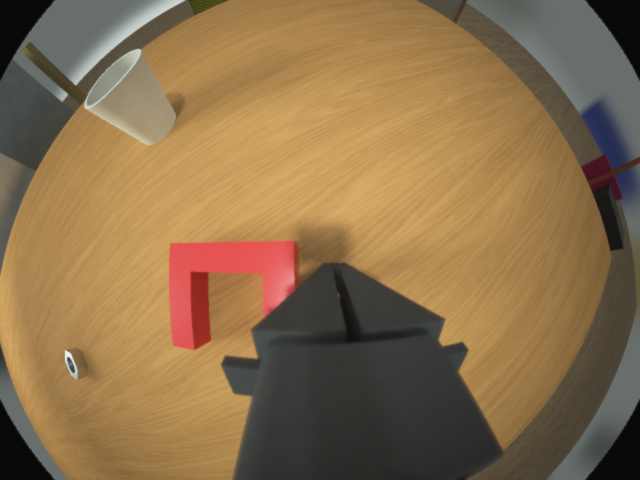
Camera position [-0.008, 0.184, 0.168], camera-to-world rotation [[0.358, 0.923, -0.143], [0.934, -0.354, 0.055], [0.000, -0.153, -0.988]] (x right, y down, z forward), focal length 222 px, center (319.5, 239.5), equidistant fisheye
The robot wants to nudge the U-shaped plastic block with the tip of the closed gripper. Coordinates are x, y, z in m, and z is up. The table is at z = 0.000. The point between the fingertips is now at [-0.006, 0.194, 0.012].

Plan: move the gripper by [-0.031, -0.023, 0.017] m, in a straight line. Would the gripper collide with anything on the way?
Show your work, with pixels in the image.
Path of the gripper's tip: [334, 271] to [284, 238]
Height above the table: 0.012 m to 0.029 m
After 0.020 m, a finger hits the U-shaped plastic block at [294, 278].
Answer: Yes.

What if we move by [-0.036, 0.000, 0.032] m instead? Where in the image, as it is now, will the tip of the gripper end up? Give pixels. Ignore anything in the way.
[314, 212]

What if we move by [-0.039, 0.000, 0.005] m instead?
[314, 218]
